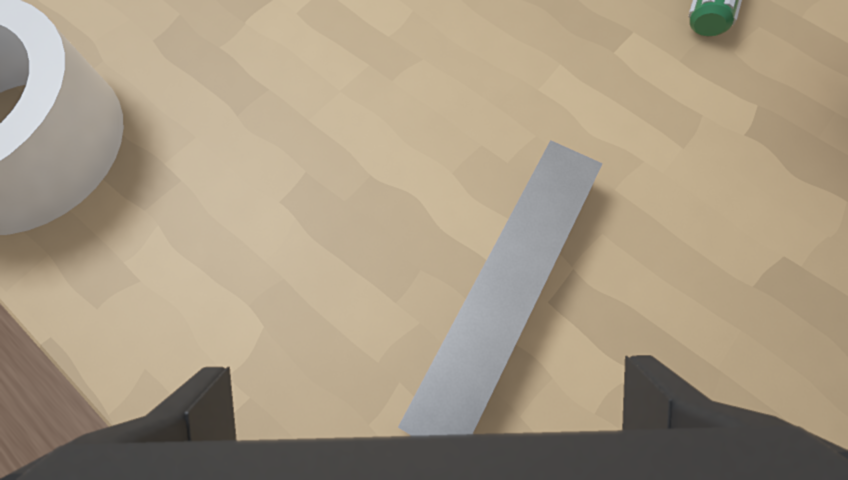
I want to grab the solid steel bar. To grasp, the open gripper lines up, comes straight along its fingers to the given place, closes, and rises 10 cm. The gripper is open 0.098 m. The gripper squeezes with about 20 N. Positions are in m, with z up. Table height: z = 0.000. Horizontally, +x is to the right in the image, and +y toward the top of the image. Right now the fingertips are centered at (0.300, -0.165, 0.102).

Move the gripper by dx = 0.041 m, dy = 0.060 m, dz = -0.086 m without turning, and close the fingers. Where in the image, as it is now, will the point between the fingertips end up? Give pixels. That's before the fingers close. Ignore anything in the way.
(521, 270)

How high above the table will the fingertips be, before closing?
0.016 m

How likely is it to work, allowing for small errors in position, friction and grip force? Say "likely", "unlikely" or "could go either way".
unlikely
